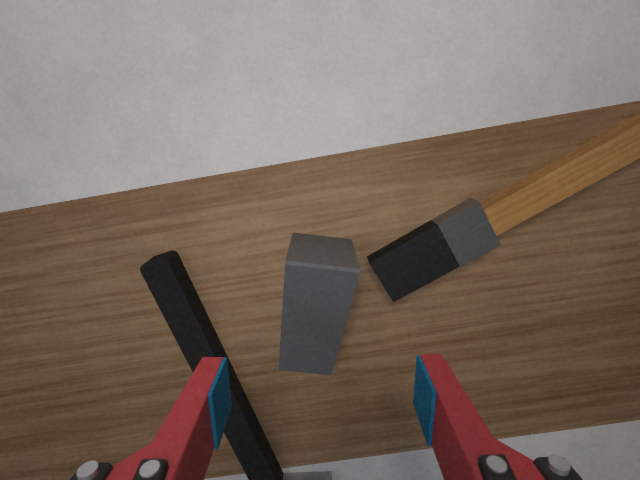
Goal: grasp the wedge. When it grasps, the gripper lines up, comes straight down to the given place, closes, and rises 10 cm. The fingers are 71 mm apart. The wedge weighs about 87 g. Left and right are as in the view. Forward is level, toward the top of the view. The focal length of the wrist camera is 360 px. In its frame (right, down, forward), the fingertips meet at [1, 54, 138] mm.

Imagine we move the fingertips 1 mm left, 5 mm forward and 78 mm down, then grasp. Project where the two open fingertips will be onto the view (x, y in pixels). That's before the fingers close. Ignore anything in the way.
[259, 285] and [380, 284]

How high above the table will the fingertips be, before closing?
18 mm

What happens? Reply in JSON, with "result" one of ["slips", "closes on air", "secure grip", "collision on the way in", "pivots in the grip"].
{"result": "secure grip"}
